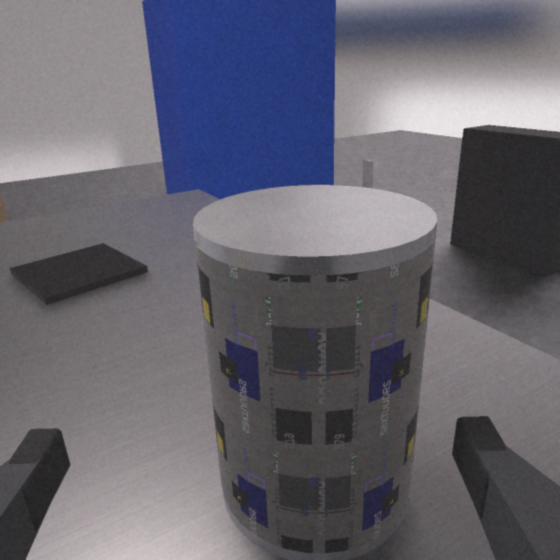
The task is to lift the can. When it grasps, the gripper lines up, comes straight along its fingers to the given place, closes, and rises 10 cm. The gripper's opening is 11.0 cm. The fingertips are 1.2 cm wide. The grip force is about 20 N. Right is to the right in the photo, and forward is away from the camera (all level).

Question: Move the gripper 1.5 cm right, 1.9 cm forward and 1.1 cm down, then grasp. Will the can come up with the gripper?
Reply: No

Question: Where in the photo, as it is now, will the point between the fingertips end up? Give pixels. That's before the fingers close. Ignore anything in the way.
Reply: (308, 424)
